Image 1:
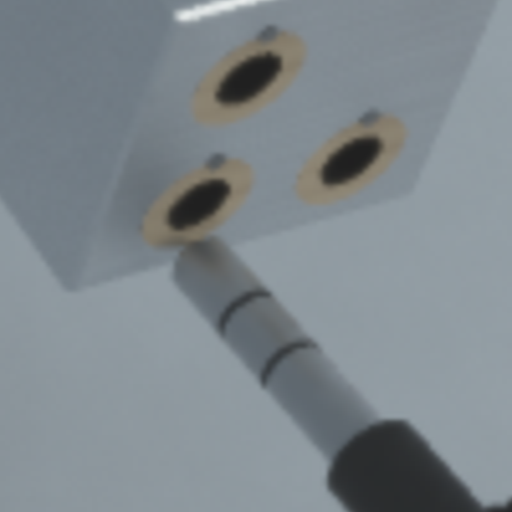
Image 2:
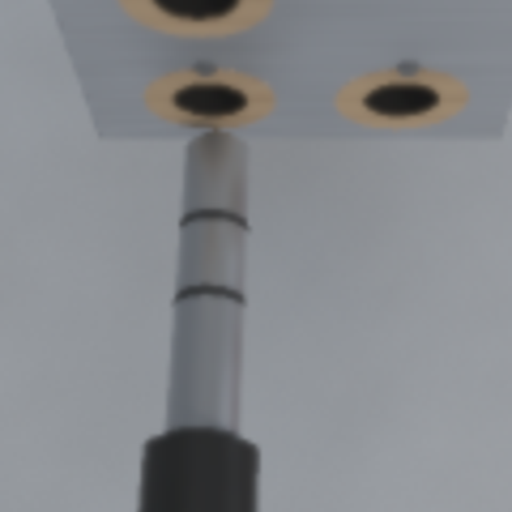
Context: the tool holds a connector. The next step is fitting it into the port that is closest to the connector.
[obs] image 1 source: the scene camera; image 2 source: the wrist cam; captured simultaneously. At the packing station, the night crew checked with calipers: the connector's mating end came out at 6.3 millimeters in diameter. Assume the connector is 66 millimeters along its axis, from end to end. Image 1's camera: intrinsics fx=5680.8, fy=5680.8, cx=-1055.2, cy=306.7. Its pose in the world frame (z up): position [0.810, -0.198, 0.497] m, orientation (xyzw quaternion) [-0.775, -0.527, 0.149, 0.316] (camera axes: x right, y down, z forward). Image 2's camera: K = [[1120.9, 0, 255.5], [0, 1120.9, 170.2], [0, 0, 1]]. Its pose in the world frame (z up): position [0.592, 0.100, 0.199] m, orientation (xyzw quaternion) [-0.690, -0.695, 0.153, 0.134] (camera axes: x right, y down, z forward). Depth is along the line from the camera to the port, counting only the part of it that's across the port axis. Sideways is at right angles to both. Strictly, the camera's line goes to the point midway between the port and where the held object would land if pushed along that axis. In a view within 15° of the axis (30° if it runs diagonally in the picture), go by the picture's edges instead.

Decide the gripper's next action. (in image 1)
Tilt the connector's tail end 4.0° to the left and 6.9° away from the viewer, pivoting on its tip. Move the connector 3 mm to the right and 5 mm toward the viewer. Then push it straight in.
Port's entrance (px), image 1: (197, 204)
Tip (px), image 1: (194, 256)
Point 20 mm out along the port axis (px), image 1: (310, 356)
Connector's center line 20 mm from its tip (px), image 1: (310, 389)
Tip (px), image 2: (218, 143)
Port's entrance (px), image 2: (210, 100)
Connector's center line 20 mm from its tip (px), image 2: (207, 336)
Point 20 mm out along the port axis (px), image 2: (203, 310)
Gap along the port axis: 2 mm
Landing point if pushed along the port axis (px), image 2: (219, 128)
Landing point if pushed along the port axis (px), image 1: (185, 244)
